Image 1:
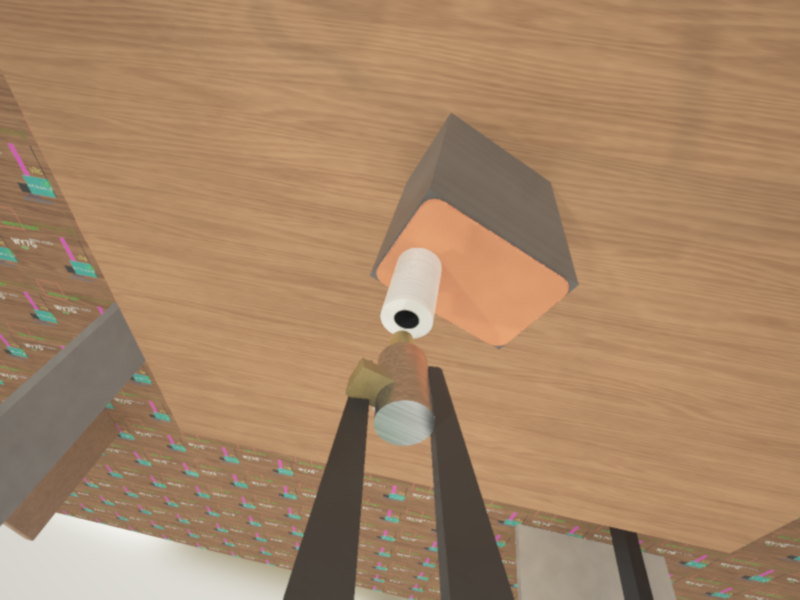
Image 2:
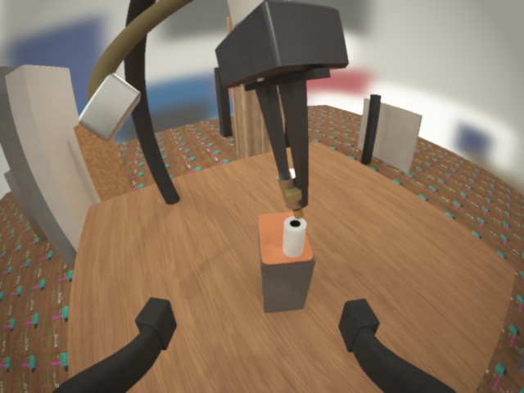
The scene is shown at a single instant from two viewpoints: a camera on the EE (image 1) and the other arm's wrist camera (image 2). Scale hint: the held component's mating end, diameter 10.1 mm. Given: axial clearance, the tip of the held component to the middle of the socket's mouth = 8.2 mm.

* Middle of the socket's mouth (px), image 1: (406, 319)
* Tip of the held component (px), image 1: (401, 339)
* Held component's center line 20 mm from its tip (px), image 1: (402, 368)
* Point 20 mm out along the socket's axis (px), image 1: (398, 353)
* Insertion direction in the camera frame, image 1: [0.17, -0.63, 0.75]
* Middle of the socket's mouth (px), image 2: (295, 223)
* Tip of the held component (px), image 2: (299, 216)
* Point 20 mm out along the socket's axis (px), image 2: (296, 207)
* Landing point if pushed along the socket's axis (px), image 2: (298, 222)
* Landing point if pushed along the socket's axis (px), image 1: (405, 326)

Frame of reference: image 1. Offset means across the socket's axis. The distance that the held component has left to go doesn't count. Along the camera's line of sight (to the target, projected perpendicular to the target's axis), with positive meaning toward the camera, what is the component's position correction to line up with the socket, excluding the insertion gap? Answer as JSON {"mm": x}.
{"mm": 4.3}

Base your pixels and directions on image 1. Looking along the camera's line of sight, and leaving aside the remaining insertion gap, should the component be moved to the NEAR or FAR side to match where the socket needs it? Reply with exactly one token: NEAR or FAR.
NEAR

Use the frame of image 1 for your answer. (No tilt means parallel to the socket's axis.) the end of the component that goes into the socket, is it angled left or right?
left

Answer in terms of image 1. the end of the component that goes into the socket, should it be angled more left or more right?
right

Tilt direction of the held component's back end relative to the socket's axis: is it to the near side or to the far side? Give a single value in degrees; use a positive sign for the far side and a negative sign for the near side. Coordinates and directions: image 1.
-13.9
